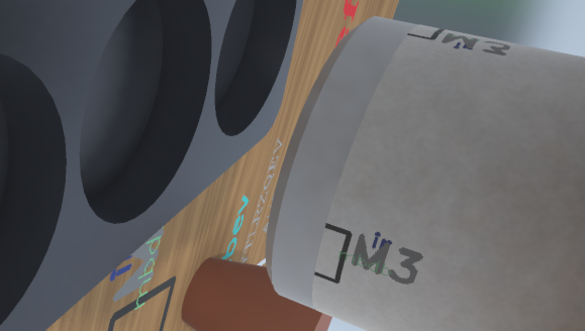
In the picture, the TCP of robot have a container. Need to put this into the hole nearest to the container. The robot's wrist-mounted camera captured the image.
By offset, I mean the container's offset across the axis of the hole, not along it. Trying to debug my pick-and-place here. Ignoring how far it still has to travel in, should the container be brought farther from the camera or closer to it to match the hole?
Farther
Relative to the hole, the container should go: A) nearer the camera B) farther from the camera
B
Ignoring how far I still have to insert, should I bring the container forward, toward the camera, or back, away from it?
I should bring it back.
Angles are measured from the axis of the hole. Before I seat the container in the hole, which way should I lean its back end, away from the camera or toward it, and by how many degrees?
Away from the camera, by 2 degrees.
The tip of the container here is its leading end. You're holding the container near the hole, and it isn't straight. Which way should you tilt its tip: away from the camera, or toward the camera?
toward
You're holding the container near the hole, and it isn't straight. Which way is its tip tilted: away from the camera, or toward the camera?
away
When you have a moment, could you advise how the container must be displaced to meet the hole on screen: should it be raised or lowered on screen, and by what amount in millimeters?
Lowered, 0.6 mm
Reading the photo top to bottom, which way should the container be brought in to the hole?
Toward the bottom
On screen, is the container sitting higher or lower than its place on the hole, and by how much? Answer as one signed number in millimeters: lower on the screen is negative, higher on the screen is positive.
+0.6 mm
